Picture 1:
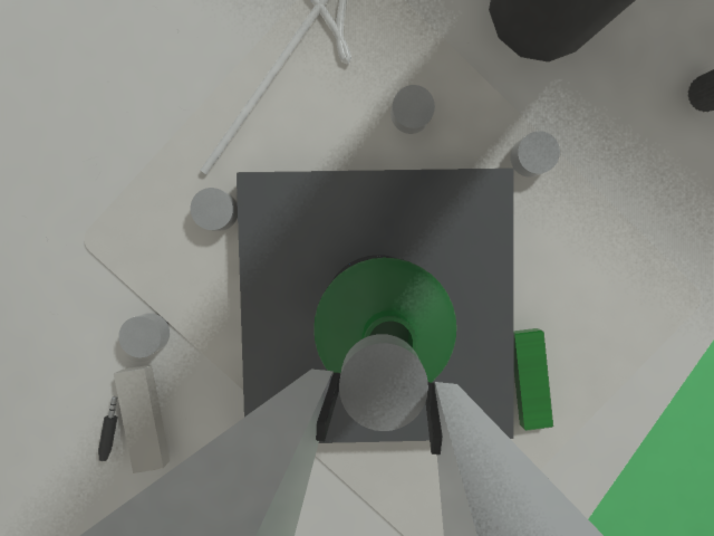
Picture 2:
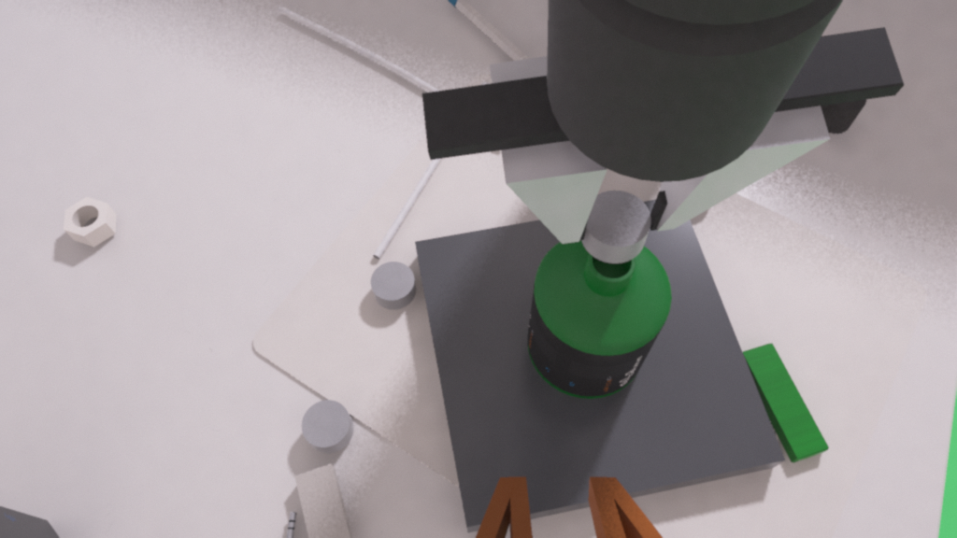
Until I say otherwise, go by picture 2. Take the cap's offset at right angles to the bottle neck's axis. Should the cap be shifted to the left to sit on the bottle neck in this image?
No

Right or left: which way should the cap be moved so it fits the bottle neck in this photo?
right

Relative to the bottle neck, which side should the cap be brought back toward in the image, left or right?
Right

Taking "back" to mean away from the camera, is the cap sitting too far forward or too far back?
too far forward

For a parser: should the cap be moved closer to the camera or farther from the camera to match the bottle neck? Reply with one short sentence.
It should be moved farther from the camera.

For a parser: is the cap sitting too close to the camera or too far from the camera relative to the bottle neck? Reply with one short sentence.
It is too close to the camera.
